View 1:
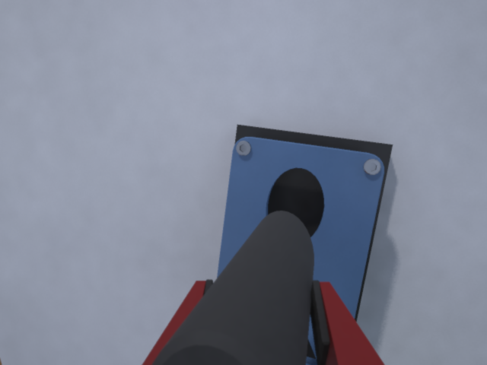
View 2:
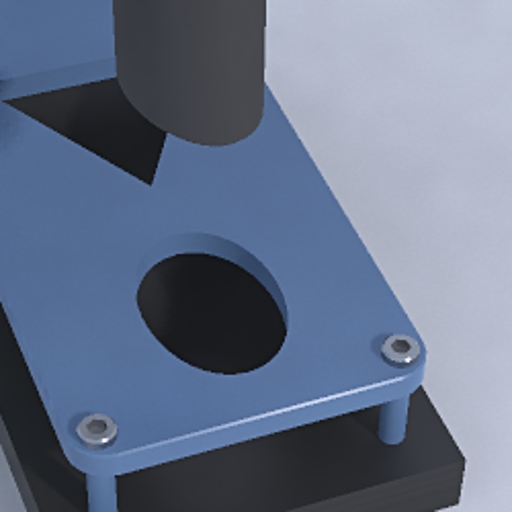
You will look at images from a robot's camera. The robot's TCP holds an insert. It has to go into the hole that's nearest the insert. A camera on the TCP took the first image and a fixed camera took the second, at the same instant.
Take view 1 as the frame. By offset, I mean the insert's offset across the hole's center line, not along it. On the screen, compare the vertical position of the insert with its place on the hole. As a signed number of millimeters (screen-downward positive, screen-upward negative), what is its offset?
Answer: +8.4 mm

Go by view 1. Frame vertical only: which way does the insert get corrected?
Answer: Toward the top

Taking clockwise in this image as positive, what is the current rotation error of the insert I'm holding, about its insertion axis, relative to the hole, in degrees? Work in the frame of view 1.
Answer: -7.9°

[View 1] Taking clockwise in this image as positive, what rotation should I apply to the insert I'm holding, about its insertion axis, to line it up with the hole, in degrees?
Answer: +7.9°

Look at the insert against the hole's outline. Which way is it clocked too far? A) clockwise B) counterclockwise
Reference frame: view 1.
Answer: B
